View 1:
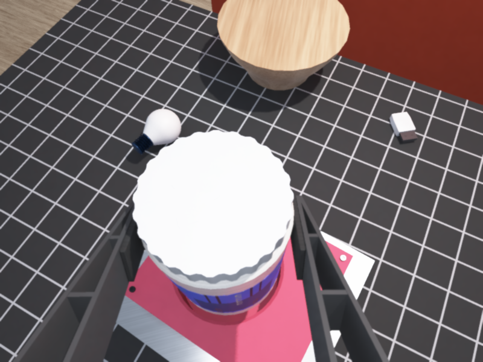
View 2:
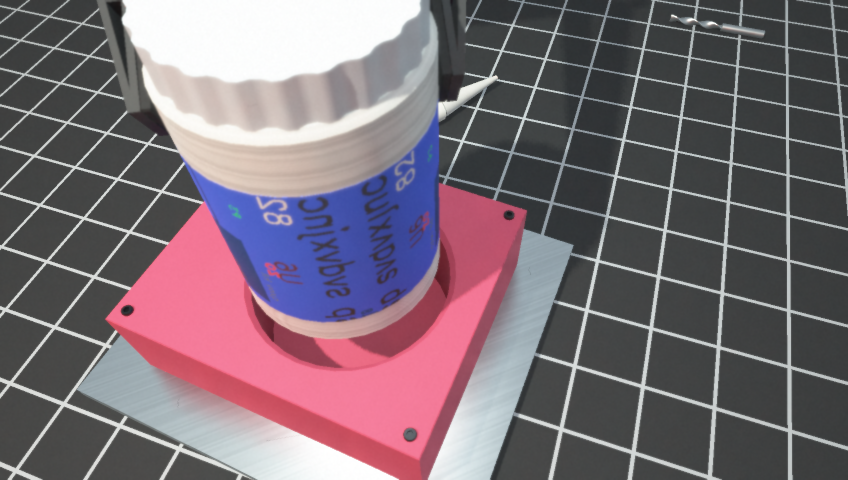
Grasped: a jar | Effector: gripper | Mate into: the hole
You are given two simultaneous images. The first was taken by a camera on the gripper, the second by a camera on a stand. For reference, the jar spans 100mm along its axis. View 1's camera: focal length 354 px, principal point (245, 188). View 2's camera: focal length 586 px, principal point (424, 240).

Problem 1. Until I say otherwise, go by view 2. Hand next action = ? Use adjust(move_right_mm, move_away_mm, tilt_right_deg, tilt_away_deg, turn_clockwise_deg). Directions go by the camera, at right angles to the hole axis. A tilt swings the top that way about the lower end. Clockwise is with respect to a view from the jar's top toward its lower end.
adjust(0.7, -0.5, 0, 0, 0)

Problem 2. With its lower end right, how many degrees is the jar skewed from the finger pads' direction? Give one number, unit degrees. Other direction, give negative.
0
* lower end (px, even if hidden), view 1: (227, 261)
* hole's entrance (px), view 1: (227, 265)
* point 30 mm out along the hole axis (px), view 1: (224, 252)
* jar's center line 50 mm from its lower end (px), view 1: (222, 237)
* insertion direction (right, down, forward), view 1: [0.01, 0.44, 0.90]
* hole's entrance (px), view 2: (350, 271)
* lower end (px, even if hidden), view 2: (344, 254)
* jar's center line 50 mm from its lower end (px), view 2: (319, 153)
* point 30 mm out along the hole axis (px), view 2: (338, 220)
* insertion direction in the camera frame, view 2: [0.03, 0.58, 0.81]
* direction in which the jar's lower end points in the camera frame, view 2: [0.03, 0.58, 0.81]
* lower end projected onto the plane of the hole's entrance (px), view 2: (348, 271)
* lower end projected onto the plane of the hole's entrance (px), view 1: (228, 265)
